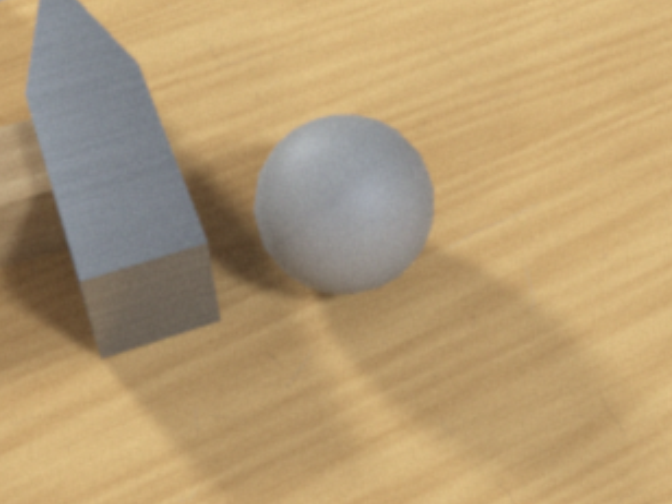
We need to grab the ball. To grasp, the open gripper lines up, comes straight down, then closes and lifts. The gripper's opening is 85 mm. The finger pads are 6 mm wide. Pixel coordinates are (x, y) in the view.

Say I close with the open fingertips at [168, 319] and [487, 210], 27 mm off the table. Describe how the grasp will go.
A finger catches its edge, and pushes it aside.
